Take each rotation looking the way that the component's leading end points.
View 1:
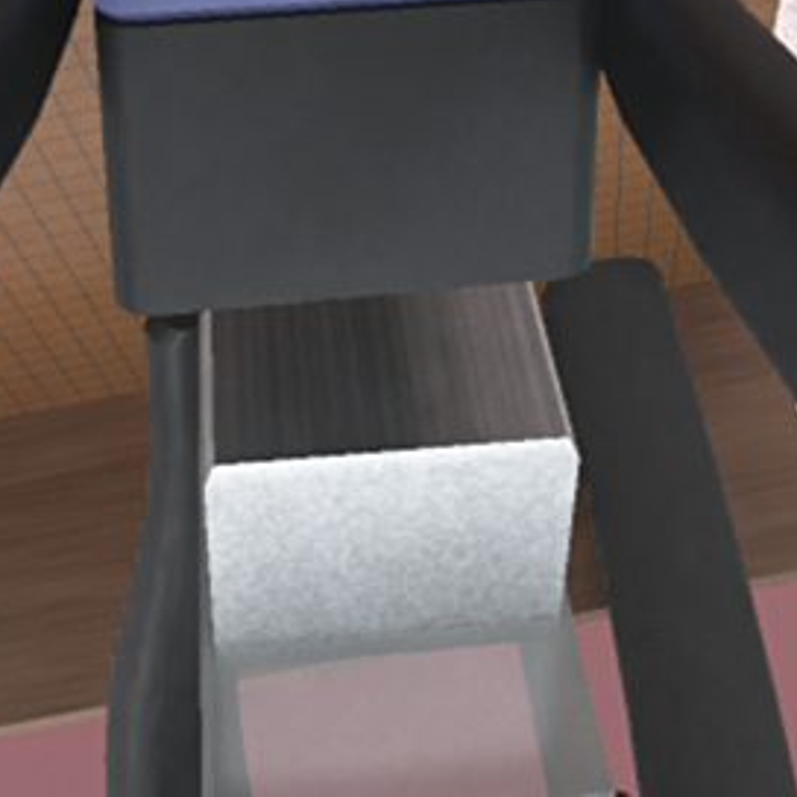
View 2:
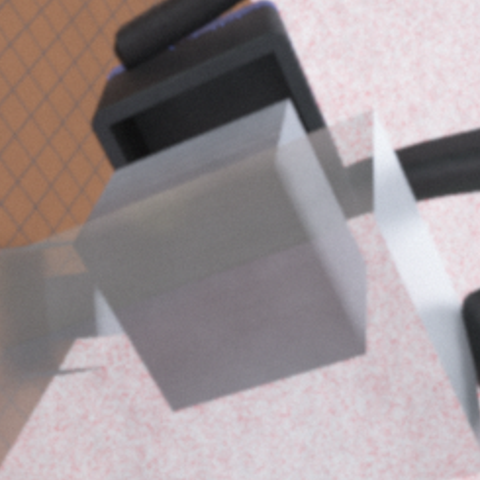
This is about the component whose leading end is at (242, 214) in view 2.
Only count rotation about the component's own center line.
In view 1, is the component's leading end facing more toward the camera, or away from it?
toward
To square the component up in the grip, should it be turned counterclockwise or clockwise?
clockwise
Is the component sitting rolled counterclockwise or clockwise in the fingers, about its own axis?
counterclockwise
